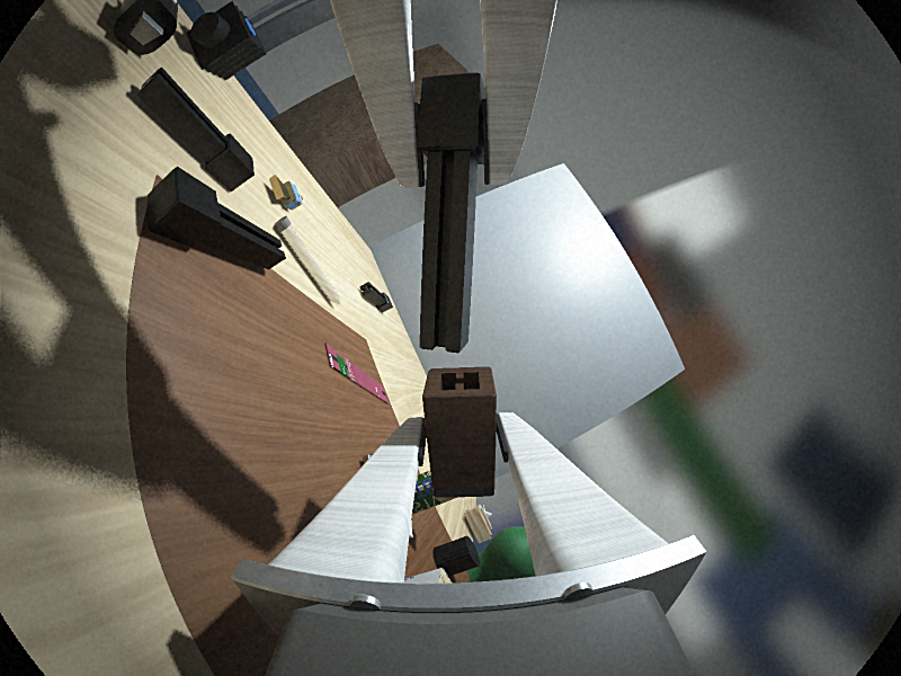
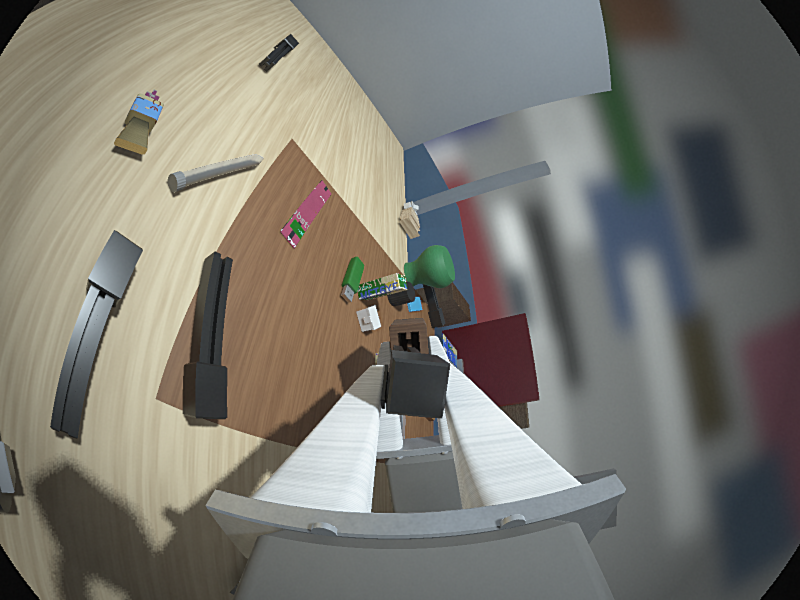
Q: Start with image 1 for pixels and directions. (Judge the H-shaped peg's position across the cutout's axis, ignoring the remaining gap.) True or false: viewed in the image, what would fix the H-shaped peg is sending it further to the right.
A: True
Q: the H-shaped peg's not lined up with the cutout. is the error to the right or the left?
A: to the left
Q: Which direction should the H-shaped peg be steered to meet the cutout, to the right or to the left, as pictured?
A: It should be steered to the right.
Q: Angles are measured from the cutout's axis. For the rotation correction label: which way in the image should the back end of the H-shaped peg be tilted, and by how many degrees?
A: Left, 6°
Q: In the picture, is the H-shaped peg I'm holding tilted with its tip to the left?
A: Yes
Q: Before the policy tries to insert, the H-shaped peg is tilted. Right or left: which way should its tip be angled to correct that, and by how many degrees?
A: Right, 6 degrees
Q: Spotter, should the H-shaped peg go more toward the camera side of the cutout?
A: No
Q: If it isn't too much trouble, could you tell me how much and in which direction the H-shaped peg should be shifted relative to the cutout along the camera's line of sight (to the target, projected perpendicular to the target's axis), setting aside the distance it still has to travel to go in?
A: 6.0 mm away from the camera
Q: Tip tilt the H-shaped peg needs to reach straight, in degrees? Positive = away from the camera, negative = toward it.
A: +4°
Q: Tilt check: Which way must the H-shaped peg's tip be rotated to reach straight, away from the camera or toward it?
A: The tip must be rotated 4° away from the camera.
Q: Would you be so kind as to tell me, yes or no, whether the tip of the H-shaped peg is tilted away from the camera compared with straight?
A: No
